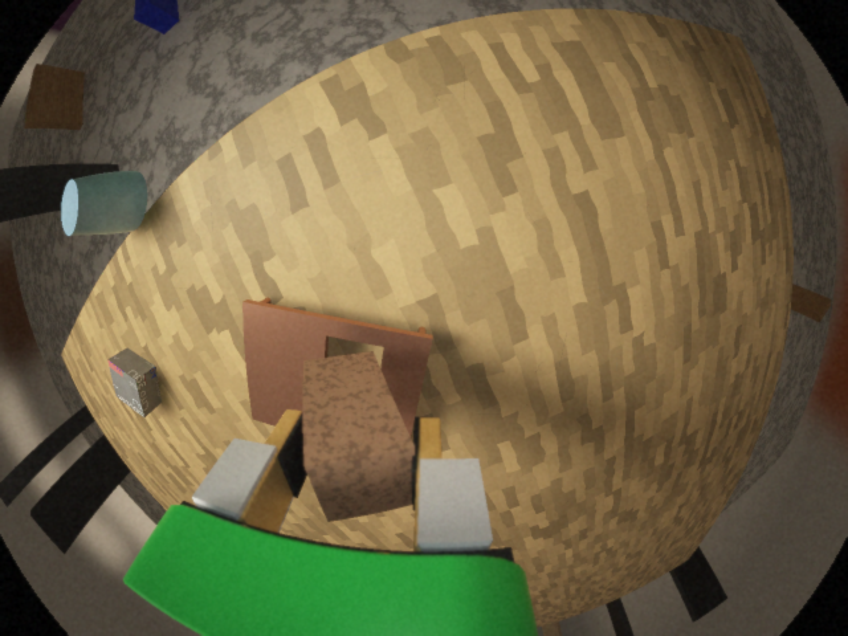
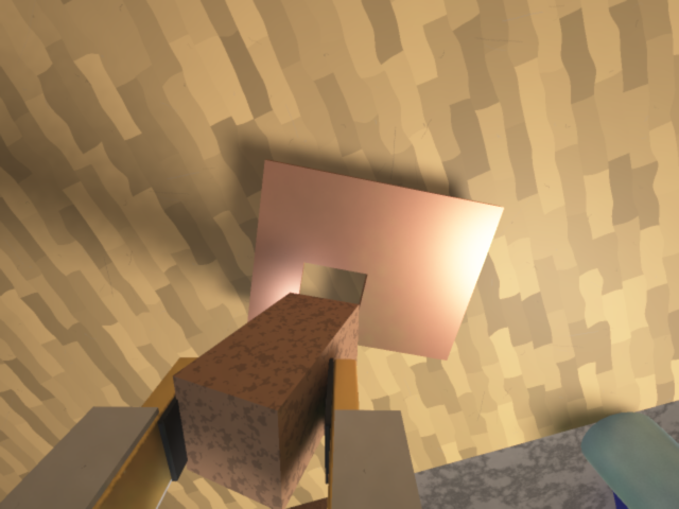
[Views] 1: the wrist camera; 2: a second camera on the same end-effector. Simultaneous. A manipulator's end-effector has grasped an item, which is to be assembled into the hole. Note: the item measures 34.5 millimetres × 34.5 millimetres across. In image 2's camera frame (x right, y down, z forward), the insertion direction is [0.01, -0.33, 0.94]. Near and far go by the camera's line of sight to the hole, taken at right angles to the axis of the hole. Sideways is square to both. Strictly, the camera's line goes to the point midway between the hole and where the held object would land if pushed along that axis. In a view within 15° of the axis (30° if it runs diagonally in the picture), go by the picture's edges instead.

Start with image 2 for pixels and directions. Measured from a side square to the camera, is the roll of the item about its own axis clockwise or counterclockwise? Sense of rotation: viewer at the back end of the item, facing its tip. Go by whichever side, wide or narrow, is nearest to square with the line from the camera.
counterclockwise

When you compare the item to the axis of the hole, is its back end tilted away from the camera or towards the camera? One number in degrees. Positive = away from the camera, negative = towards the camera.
-1

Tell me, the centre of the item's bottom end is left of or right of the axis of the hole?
left

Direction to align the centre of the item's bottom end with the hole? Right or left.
right

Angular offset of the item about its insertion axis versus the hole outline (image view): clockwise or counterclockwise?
counterclockwise

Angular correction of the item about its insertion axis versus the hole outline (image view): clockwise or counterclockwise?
clockwise

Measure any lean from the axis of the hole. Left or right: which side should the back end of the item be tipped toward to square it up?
Right

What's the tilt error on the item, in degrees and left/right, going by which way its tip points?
21° right

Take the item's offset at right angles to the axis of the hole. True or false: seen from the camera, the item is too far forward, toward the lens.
False

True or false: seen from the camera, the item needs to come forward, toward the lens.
True
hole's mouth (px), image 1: [351, 367]
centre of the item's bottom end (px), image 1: [342, 385]
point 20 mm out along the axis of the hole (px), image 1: [343, 384]
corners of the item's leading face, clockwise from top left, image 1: [303, 360], [373, 351], [377, 405], [315, 415]
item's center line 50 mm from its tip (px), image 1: [358, 457]
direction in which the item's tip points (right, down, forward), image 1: [-0.34, -0.37, 0.87]
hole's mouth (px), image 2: [330, 296]
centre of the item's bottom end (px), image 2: [323, 331]
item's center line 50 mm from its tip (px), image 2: [260, 404]
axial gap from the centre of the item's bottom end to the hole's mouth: 27 mm
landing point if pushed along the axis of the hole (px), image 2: [326, 303]
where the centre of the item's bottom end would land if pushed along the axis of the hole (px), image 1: [354, 361]
